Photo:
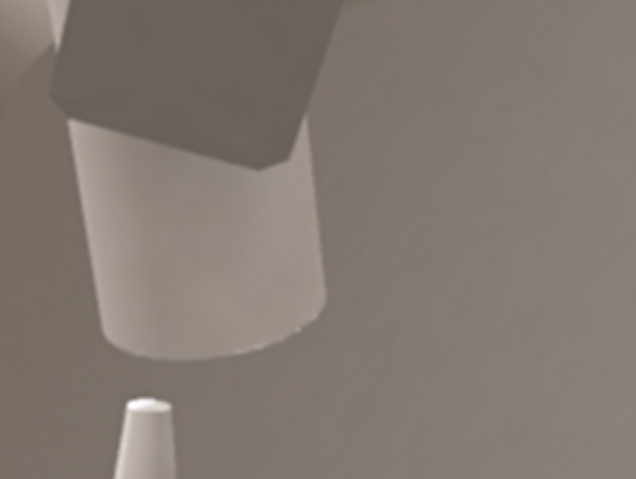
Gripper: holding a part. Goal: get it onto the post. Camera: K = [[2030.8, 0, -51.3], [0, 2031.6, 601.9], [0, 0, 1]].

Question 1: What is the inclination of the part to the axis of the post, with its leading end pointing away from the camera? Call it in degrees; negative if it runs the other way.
10
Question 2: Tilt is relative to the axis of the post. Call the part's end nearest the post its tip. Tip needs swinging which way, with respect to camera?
Toward the camera.
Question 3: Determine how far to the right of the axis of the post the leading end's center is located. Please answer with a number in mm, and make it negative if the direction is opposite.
4.3
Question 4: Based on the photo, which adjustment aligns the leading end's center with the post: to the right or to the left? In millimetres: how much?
left, 4.3 mm
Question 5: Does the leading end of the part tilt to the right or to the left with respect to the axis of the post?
right
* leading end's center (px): (213, 315)
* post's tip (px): (149, 406)
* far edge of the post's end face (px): (150, 400)
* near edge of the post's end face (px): (148, 411)
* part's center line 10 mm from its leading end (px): (195, 181)
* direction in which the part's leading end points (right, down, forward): [0.19, 0.86, 0.48]
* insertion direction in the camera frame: [-0.02, 0.94, 0.35]
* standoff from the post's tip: 6.9 mm
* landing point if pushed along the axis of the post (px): (208, 408)
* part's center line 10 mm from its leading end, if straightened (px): (222, 174)
